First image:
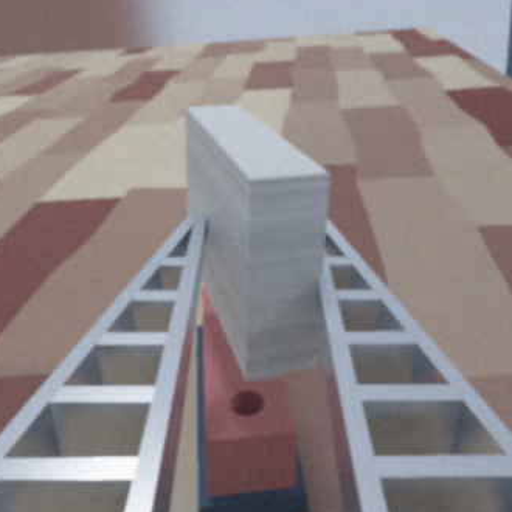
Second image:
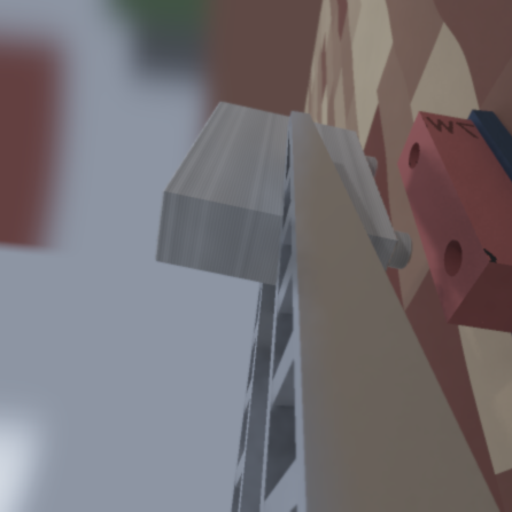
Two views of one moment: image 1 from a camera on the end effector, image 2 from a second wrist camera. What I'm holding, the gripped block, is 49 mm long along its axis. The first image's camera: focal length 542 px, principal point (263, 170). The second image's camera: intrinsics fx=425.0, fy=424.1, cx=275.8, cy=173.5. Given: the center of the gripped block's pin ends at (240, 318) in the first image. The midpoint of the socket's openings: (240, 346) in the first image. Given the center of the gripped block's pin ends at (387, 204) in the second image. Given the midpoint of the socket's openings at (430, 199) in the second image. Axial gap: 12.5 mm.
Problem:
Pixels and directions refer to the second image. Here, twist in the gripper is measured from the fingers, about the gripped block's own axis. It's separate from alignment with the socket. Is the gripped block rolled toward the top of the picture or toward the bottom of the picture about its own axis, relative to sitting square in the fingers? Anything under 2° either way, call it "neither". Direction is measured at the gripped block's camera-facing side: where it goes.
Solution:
up

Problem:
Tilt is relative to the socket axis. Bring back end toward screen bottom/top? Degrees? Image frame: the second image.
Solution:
Toward screen bottom, 2.8°

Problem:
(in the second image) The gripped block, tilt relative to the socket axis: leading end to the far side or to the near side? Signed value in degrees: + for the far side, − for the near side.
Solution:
-0.5

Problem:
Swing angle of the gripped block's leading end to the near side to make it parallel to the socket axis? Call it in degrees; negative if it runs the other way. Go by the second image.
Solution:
-0.5

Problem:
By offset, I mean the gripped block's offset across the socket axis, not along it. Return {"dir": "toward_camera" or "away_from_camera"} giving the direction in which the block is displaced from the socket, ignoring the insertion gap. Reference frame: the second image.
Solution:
{"dir": "toward_camera"}

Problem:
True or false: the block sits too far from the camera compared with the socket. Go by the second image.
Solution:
False

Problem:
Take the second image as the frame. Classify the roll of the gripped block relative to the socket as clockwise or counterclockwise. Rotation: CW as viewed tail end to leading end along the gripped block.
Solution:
counterclockwise
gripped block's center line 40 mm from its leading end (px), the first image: (242, 171)
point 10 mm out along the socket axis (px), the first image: (239, 315)
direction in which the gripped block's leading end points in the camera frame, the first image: [-0.03, 0.95, 0.32]
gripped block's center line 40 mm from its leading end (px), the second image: (231, 170)
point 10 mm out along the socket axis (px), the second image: (393, 193)
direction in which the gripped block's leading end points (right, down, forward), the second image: [0.98, 0.21, 0.05]
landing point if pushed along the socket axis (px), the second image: (434, 211)
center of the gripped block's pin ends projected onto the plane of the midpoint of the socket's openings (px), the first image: (241, 358)

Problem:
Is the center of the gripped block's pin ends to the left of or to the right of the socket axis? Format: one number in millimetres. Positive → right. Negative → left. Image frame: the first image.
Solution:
0.2
